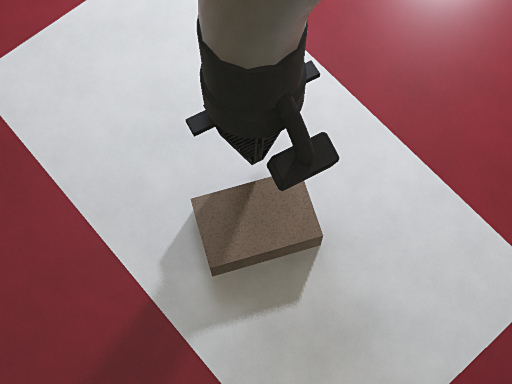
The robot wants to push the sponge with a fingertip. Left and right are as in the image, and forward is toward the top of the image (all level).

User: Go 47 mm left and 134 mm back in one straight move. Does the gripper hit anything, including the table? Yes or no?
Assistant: Yes
